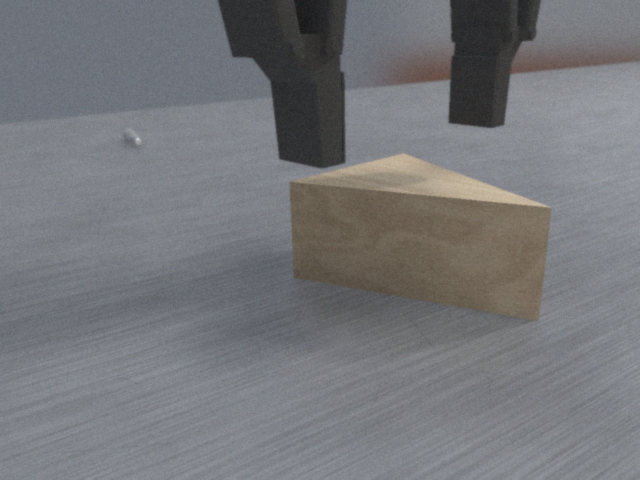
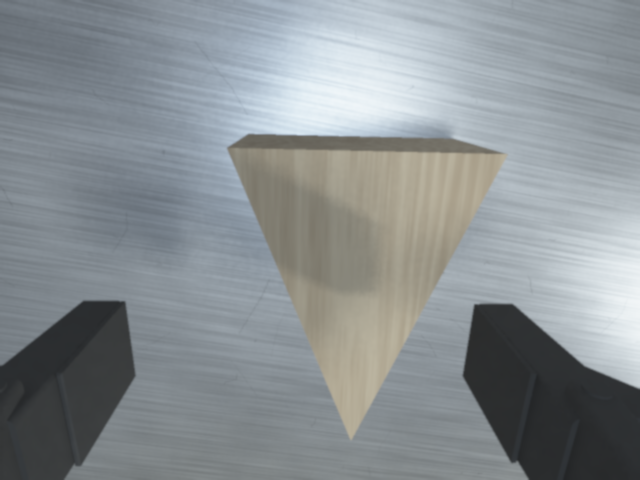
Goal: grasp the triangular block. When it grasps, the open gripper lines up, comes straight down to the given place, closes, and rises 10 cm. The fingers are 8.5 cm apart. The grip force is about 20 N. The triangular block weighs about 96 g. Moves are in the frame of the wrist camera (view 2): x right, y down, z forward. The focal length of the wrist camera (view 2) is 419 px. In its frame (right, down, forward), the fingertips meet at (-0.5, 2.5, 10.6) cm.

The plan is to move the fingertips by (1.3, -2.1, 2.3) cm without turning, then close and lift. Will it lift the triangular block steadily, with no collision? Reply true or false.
true
